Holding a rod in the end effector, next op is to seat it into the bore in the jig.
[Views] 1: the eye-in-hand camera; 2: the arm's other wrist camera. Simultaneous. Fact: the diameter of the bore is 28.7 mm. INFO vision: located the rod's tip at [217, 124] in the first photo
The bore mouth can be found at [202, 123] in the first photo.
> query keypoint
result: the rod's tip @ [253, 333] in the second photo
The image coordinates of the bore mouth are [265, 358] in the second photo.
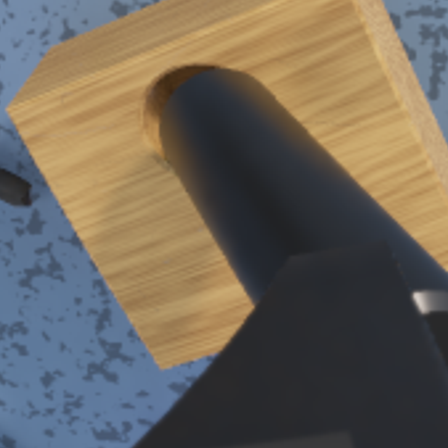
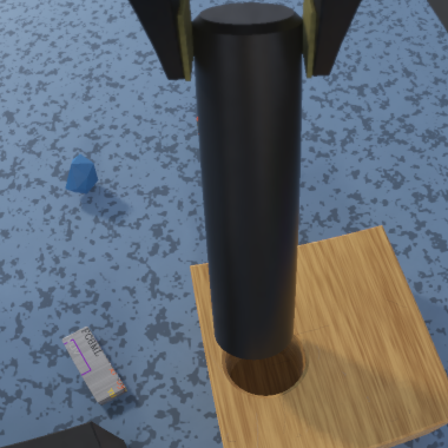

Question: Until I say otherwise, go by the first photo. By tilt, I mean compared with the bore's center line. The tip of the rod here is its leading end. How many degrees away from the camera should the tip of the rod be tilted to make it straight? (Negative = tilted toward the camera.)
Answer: -11°
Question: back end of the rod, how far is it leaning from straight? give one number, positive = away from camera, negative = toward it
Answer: -11°
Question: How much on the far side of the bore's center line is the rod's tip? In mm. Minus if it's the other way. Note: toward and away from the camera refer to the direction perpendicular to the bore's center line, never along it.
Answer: -6
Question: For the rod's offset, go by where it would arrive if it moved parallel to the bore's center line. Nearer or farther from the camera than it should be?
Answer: nearer
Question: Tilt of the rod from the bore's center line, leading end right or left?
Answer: left
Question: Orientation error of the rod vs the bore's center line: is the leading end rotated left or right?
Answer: left
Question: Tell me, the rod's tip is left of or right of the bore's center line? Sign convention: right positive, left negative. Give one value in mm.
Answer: +3
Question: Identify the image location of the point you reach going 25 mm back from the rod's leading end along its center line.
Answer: [247, 164]
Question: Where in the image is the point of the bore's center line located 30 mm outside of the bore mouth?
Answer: [183, 183]
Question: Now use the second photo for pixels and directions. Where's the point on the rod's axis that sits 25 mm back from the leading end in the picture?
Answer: [252, 283]
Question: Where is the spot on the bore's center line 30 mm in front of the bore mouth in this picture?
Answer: [266, 332]
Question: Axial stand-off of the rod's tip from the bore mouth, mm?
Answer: 11 mm
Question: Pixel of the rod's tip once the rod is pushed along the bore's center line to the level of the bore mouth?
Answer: [254, 343]
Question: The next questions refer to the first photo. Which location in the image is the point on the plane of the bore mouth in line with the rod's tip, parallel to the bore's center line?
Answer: [223, 103]
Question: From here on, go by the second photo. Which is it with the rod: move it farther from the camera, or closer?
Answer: Move it closer to the camera, 6 mm.
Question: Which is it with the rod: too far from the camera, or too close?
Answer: Too far from the camera, 6 mm.
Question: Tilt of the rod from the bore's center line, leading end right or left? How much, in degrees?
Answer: 1° right
